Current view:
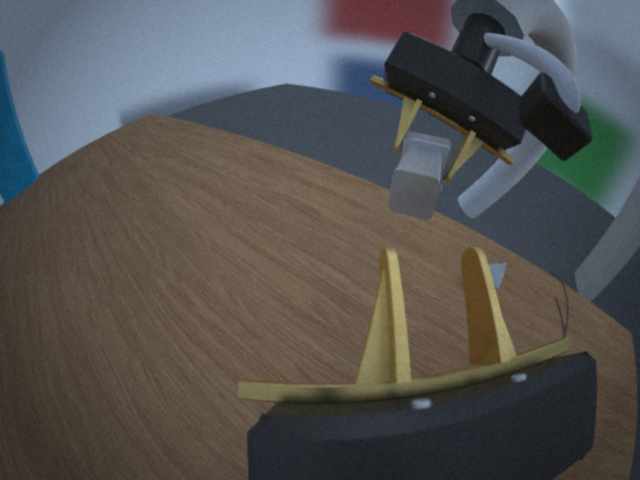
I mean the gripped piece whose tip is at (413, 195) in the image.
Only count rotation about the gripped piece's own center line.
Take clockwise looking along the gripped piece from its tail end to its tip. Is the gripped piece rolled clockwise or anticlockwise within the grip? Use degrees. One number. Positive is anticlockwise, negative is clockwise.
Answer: -19

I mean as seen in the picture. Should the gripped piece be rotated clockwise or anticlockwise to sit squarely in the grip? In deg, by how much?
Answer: Clockwise, 19°

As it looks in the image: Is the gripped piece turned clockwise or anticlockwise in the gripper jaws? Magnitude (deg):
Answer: Anticlockwise, 19°

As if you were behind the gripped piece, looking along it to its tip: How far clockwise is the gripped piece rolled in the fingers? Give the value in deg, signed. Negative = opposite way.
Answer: 19
